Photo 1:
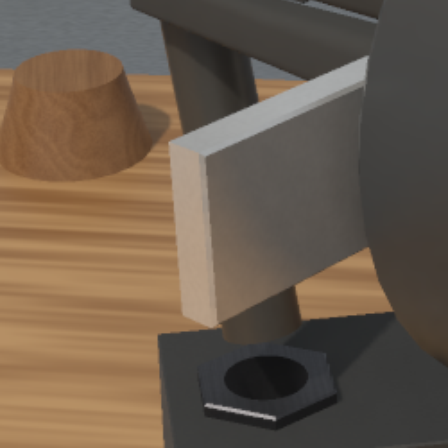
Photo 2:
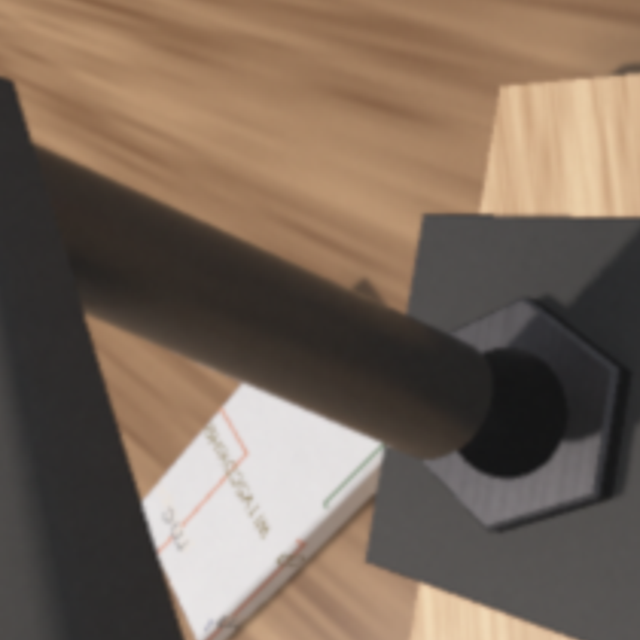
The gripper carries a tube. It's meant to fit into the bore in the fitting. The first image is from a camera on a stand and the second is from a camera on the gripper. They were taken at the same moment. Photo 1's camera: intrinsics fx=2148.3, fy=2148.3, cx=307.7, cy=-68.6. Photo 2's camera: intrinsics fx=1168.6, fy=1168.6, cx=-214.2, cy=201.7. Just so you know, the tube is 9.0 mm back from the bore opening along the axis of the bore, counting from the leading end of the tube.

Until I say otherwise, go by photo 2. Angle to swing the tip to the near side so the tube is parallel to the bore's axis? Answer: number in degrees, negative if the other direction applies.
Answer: -7.7
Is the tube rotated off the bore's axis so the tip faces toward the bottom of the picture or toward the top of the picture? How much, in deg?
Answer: 10.9 degrees down
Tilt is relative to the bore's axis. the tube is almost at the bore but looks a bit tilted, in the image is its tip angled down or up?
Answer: its tip is angled down.
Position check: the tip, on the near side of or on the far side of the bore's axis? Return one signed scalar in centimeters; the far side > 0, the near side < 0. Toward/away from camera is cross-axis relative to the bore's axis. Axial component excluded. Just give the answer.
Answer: 0.02
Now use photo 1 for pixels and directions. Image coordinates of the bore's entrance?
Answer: (266, 377)
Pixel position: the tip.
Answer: (262, 328)
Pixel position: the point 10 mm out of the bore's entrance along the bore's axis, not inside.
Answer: (263, 322)
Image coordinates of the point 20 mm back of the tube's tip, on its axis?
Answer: (239, 210)
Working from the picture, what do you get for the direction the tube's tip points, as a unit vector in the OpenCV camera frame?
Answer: [0.18, 0.97, 0.16]
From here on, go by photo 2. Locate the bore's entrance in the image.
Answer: (503, 412)
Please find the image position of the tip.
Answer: (437, 399)
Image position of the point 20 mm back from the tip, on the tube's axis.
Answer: (275, 326)
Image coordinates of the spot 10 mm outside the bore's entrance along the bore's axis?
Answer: (432, 397)
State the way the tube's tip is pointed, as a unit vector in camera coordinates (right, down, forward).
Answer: [0.90, 0.39, 0.19]
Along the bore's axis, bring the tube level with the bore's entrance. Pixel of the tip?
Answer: (501, 412)
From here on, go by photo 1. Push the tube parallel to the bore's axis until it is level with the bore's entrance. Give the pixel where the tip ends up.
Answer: (264, 377)
